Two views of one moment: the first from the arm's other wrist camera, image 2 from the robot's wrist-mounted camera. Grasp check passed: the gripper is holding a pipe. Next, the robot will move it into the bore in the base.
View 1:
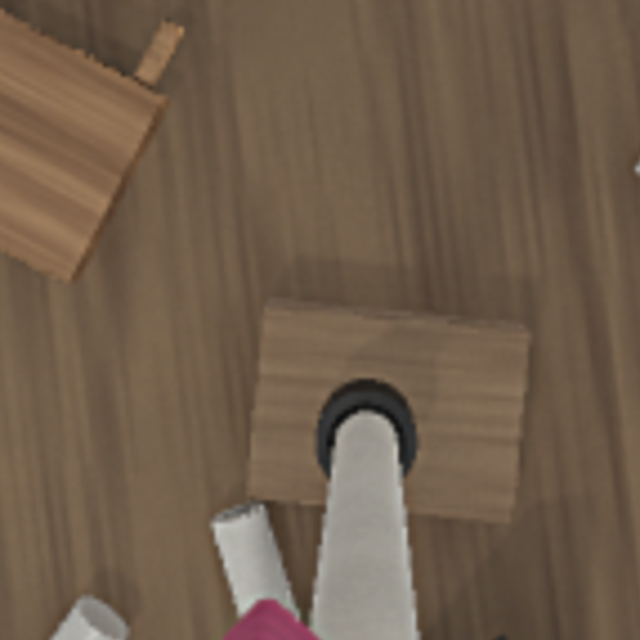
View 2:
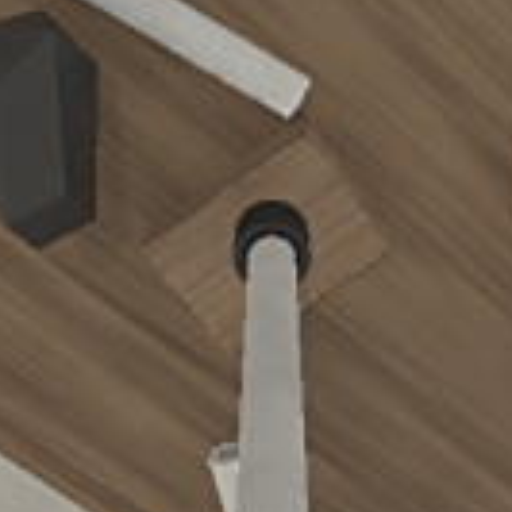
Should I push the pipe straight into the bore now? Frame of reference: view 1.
Yes. It's lined up and straight, so guide it straight in.
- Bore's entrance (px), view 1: [366, 443]
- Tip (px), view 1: [366, 443]
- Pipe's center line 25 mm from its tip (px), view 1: [365, 478]
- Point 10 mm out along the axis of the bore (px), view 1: [366, 456]
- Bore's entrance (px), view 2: [271, 258]
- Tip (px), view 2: [271, 258]
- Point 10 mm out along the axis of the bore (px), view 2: [271, 277]
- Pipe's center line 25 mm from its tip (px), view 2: [271, 309]
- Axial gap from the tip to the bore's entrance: 0 mm
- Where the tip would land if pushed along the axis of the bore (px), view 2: [271, 258]
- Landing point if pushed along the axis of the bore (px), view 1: [366, 443]
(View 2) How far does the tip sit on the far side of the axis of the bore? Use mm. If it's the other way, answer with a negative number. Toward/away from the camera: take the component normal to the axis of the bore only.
0
